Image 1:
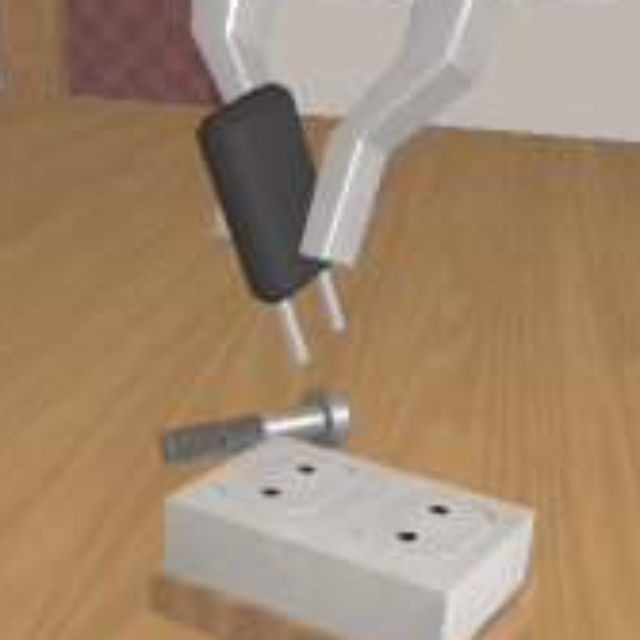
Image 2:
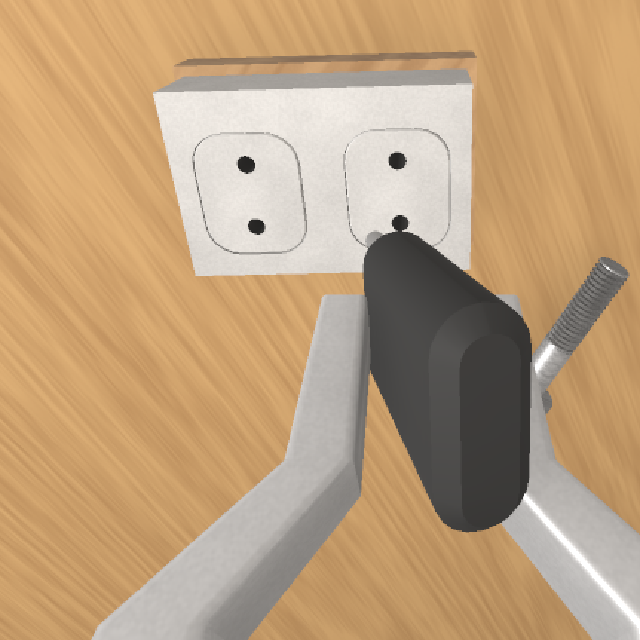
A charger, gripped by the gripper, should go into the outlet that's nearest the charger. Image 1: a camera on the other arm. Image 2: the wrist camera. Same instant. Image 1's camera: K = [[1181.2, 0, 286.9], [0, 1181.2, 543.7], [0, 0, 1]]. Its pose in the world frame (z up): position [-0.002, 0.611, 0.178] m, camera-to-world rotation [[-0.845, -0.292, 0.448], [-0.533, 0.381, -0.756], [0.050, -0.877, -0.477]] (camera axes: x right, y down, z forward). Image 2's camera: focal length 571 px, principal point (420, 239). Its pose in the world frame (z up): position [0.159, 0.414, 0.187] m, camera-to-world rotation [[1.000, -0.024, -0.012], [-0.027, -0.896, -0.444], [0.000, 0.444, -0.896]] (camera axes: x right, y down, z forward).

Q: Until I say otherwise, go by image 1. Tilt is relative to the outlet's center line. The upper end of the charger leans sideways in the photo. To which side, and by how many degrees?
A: Left, 21°
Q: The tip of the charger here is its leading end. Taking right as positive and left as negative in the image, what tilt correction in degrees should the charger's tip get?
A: -21°
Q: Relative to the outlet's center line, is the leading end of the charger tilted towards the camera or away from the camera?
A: Away
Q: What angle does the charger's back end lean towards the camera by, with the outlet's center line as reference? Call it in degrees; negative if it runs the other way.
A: 2
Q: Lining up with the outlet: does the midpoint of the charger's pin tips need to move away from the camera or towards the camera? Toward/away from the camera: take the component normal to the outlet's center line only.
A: Towards
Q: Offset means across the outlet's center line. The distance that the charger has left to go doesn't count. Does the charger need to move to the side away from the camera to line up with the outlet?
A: No
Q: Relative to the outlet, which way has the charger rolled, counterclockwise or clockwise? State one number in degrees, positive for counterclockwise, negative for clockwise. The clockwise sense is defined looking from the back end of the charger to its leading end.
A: -2
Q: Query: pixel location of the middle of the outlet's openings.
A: (288, 480)
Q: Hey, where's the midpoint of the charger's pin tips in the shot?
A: (320, 345)
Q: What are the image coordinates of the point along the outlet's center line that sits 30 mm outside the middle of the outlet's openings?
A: (294, 379)
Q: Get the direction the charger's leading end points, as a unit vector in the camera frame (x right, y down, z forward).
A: [0.31, 0.82, 0.47]
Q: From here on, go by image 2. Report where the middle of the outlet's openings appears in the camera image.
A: (398, 192)
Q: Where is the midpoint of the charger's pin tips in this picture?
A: (376, 280)
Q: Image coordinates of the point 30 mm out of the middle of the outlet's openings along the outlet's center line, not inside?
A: (394, 239)
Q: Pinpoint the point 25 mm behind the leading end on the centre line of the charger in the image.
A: (405, 318)
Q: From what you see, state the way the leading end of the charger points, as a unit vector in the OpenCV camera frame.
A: [-0.28, -0.22, 0.93]
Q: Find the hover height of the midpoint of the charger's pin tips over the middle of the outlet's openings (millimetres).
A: 39
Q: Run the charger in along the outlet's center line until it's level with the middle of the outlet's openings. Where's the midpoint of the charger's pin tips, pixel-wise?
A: (385, 212)
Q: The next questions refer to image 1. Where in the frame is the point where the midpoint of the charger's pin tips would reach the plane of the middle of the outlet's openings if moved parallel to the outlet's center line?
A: (311, 477)
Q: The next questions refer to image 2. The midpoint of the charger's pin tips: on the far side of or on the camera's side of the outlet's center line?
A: Far side
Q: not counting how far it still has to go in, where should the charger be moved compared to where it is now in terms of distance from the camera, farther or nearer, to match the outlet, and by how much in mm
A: nearer, 6 mm
